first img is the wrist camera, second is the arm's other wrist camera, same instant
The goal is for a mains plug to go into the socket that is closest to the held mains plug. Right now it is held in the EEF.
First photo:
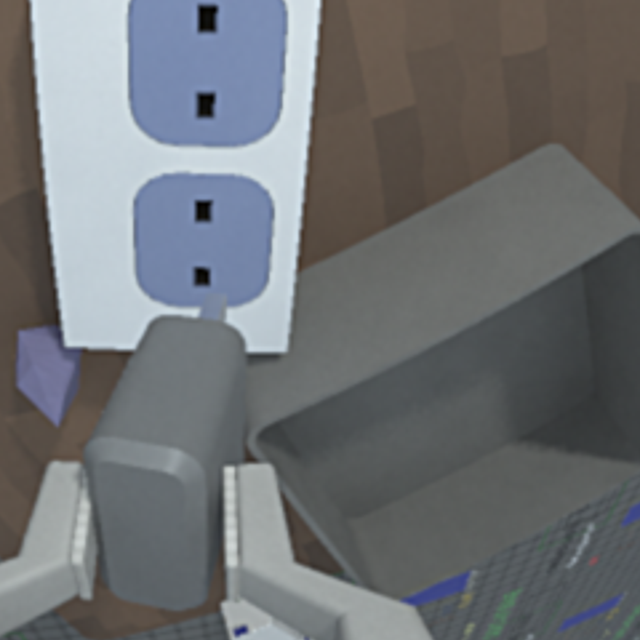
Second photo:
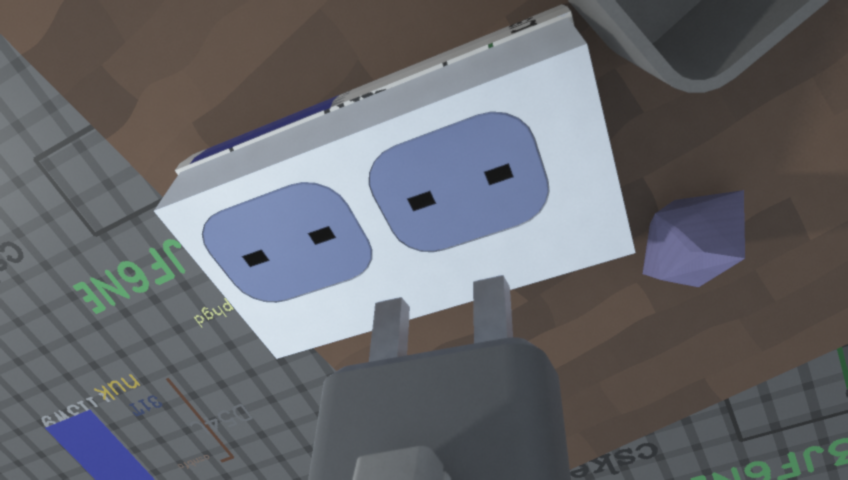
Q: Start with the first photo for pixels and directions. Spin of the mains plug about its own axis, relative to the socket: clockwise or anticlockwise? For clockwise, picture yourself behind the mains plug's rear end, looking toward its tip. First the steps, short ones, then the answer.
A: Across its tip, its midline runs from (208, 345) to (226, 347)
Matched to the socket, that would run from (208, 344) to (226, 347)
So it's rolled about 2° anticlockwise
Answer: Anticlockwise

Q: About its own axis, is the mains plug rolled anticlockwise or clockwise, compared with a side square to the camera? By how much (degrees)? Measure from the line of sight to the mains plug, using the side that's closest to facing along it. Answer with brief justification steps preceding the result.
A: Across its tip, its midline runs from (208, 345) to (226, 347)
Square to the camera, that would run from (208, 343) to (225, 349)
So it's rolled about 15° anticlockwise
Answer: 15° anticlockwise

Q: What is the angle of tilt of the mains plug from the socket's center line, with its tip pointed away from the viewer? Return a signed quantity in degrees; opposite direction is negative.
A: 8

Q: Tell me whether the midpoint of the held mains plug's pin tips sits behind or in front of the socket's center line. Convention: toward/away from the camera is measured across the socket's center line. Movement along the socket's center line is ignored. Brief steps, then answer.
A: The first photo: tip at (217, 346), socket at (202, 245)
The second photo: tip at (440, 292), socket at (459, 188)
Let g be the gap along the axis, d the offset away from the first photo's camera, and s the offset to the right in the first photo
s ≈ 3.6 mm
In the first photo it looks 22.1 mm out along the axis: 0.61 g + 0.79 d - 0.01 s = 22.1
In the second photo it looks -6.1 mm across the axis (right is positive): 0.96 d - 0.27 s = -6.1
Solving: g = 43.2 mm, d = -5.3 mm
Answer: In front

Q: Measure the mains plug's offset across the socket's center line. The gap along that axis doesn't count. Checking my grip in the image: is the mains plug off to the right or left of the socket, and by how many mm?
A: Right, 3.6 mm

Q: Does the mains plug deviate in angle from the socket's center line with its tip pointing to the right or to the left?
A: Right

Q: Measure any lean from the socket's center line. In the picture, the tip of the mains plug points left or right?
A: right
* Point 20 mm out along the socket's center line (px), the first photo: (201, 295)
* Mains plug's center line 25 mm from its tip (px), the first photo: (190, 420)
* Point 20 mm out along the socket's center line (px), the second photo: (464, 231)
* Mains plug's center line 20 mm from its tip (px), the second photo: (438, 383)
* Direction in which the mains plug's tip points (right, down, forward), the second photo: [0.04, -0.78, 0.62]
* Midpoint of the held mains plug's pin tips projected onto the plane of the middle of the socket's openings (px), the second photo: (435, 184)
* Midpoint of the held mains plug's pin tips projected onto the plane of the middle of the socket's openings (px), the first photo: (216, 229)

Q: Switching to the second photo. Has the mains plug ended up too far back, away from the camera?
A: No

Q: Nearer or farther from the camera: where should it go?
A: farther
